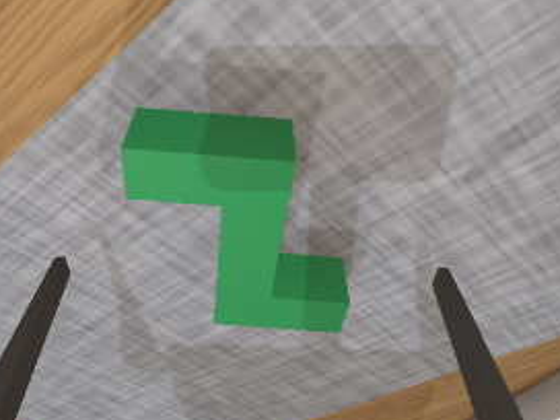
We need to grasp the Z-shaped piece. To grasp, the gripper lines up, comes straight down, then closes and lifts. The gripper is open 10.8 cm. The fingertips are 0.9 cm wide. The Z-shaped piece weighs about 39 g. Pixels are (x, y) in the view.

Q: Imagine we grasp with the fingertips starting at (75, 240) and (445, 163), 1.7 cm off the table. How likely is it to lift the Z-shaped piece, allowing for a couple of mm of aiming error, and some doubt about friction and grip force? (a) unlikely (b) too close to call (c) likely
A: b
